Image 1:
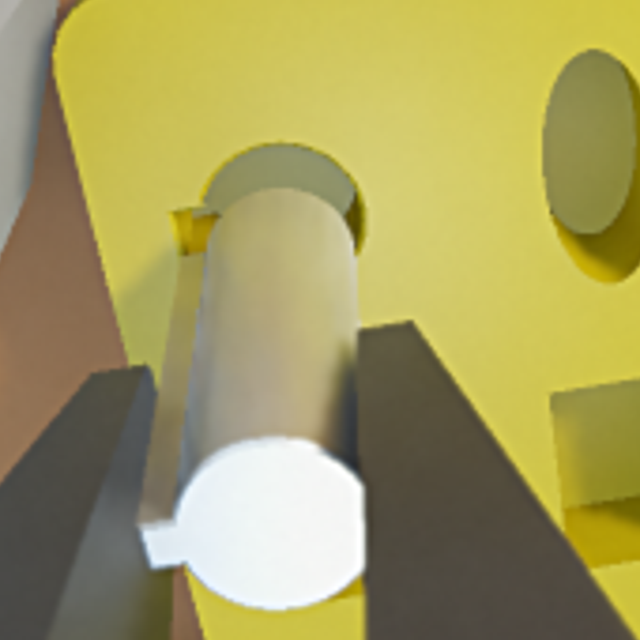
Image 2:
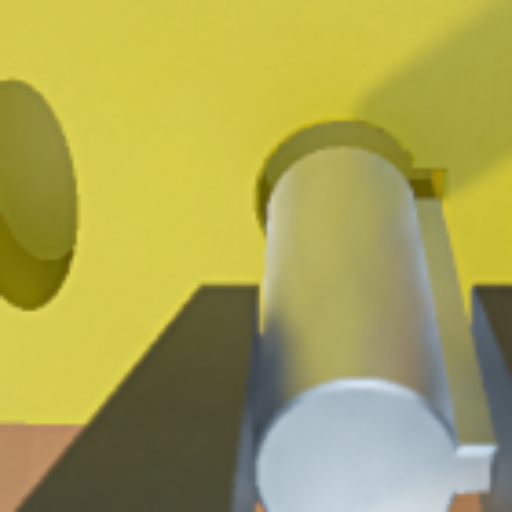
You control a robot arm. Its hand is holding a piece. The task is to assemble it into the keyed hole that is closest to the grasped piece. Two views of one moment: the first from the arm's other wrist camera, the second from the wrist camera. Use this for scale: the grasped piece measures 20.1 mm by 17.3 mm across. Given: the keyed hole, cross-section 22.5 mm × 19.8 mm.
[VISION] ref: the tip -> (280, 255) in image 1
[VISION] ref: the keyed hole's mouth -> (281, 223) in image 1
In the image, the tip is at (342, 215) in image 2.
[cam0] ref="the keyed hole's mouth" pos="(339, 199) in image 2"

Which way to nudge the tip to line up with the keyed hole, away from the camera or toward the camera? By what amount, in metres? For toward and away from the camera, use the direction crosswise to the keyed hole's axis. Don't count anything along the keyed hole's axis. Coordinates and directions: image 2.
Away, 0.001 m

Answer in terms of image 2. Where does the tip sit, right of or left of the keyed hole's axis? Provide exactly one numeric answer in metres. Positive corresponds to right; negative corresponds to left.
0.000
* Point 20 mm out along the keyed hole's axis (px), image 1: (279, 294)
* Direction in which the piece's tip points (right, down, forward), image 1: [-0.03, -0.46, 0.89]
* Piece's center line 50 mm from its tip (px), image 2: (355, 435)
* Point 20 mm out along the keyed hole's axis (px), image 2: (343, 266)
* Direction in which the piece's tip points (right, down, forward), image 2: [0.00, -0.33, 0.94]
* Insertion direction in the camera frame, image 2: [0.00, -0.33, 0.94]
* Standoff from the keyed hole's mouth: 0.008 m
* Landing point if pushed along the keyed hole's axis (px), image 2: (340, 192)
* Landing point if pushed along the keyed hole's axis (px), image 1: (281, 230)

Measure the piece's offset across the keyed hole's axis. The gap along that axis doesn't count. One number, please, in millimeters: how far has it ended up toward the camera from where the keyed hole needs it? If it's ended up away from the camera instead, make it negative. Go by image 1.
-1 mm

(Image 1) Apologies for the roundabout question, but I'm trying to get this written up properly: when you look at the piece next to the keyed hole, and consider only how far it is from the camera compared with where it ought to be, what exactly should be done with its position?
Move it closer to the camera
